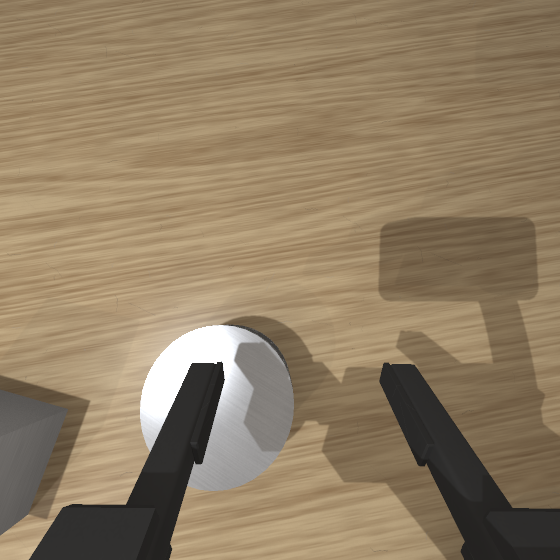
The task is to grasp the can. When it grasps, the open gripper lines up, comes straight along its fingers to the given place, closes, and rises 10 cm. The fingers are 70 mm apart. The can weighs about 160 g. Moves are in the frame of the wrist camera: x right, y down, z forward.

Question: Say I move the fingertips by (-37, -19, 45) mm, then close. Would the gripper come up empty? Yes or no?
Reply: Yes
